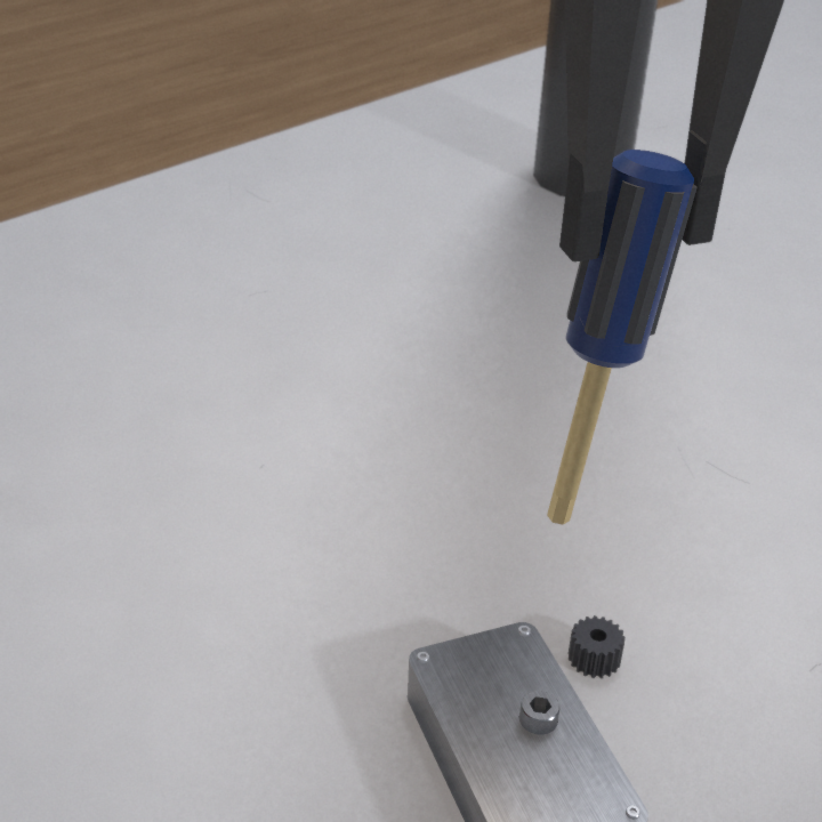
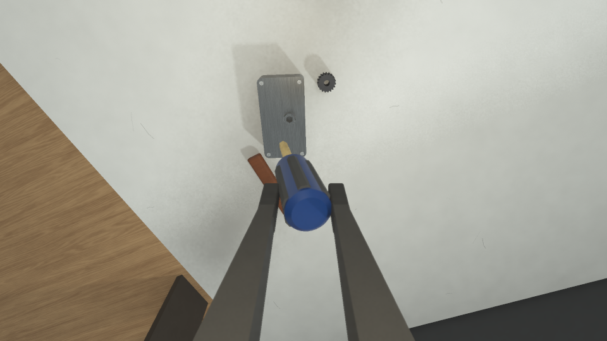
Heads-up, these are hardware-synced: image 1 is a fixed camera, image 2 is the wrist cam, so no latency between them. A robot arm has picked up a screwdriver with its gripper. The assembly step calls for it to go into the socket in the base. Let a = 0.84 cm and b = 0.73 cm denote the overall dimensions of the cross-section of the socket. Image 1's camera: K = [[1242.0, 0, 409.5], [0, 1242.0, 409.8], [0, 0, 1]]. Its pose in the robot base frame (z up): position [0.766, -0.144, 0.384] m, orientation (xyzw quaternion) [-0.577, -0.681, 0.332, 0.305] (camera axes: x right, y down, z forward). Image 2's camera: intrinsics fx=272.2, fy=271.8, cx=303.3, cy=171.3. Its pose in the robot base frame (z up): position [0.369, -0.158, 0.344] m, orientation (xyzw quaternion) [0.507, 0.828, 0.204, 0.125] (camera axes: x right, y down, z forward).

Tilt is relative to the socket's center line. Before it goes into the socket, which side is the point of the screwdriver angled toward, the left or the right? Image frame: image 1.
It's angled toward the left.

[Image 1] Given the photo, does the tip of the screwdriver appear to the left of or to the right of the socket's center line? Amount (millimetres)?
left, 3 mm

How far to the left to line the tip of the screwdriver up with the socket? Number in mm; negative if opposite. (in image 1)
-3

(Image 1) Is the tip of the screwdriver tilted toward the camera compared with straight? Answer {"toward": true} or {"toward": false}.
{"toward": true}

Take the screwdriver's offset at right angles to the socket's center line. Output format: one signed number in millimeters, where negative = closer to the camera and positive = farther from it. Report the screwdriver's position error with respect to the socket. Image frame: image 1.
2

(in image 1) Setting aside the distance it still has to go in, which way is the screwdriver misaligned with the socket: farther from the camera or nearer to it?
Farther

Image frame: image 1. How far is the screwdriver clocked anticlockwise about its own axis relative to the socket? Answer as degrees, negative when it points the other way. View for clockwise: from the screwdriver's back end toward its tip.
-2
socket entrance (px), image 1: (540, 705)
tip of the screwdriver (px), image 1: (558, 519)
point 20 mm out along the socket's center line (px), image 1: (545, 667)
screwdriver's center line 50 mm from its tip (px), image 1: (594, 383)
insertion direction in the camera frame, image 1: [-0.03, 0.80, 0.59]
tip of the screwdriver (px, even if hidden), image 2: (283, 144)
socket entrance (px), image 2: (289, 119)
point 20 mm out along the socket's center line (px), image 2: (288, 124)
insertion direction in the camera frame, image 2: [0.00, -0.46, 0.89]
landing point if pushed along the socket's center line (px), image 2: (288, 116)
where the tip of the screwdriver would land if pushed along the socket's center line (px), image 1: (533, 699)
